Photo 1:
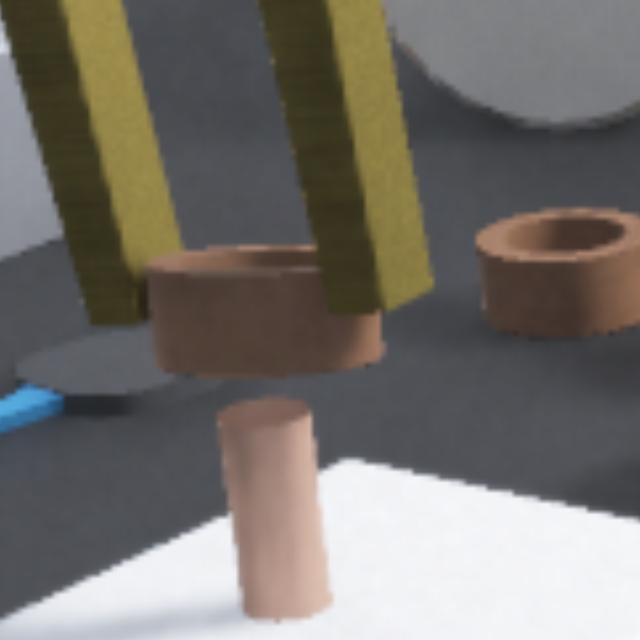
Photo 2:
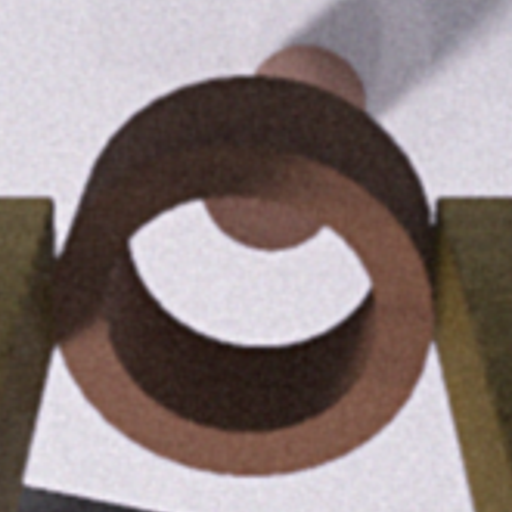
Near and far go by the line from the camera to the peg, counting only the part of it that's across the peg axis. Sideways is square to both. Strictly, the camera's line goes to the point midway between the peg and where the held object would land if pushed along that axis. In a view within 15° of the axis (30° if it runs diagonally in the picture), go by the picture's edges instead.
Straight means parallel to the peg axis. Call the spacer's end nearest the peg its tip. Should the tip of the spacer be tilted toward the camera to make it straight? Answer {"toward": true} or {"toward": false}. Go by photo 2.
{"toward": false}
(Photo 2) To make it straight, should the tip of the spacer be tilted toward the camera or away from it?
The tip should be tilted 8° away from the camera.
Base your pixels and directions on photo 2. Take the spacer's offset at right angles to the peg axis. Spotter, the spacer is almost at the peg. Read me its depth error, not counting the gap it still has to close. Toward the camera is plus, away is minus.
-1.9 mm
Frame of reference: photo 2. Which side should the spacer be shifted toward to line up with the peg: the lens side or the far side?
the lens side
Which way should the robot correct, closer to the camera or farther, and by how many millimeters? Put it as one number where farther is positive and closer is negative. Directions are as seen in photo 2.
-1.9 mm
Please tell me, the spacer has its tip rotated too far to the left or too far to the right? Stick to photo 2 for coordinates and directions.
Too far to the left.
